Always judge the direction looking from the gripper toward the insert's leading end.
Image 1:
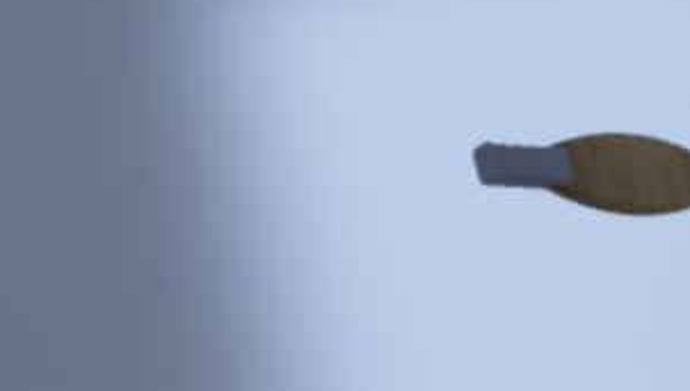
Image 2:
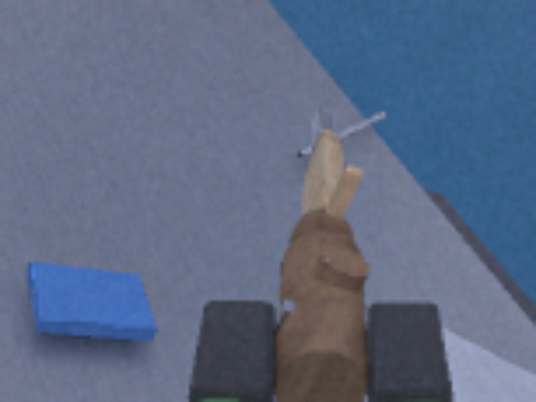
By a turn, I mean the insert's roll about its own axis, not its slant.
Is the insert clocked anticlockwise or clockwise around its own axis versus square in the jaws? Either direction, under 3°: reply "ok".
Clockwise
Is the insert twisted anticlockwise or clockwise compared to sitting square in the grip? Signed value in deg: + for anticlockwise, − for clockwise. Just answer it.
-21.8
